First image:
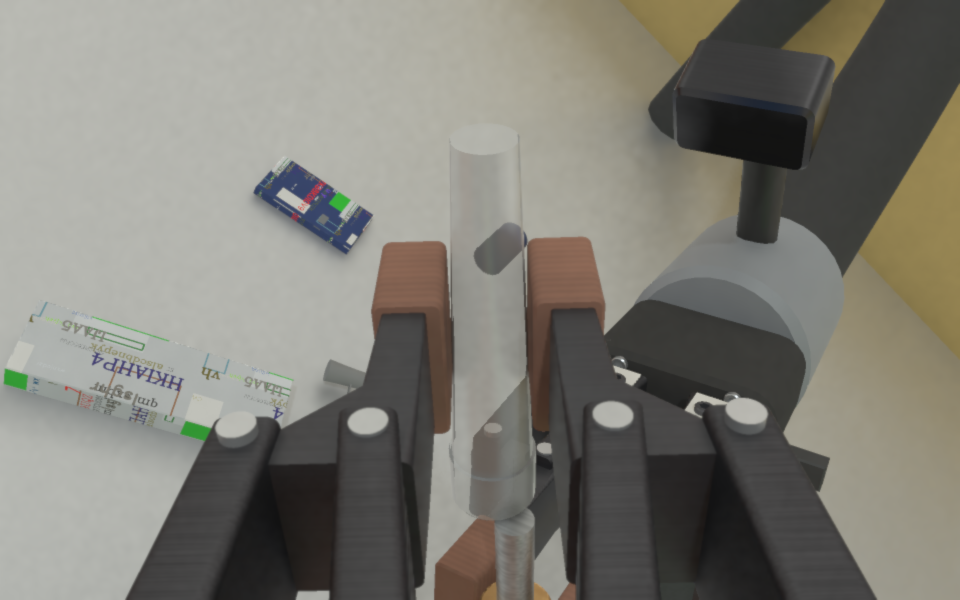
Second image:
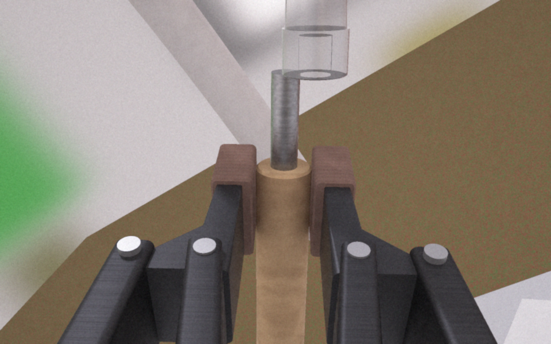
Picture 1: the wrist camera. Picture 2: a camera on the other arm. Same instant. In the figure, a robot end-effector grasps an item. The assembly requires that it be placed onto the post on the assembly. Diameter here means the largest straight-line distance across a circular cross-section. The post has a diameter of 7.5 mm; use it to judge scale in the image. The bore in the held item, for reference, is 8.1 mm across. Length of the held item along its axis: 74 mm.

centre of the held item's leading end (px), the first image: (493, 488)
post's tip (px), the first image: (514, 520)
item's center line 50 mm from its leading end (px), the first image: (487, 276)
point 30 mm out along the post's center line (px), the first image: (513, 397)
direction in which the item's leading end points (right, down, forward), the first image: [0.03, 0.80, 0.60]
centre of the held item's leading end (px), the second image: (314, 74)
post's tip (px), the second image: (285, 72)
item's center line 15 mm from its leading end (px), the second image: (315, 10)
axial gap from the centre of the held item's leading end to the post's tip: 0.5 mm
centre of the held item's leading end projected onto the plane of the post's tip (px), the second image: (314, 76)
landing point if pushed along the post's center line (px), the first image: (493, 489)
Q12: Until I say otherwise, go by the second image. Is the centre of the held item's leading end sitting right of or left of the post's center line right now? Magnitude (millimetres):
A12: right, 7.3 mm
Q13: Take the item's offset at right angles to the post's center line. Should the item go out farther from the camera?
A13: Yes
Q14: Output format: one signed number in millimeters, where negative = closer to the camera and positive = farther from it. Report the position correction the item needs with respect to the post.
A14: 4.4
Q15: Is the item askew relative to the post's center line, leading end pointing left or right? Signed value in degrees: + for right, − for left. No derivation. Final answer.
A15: 1
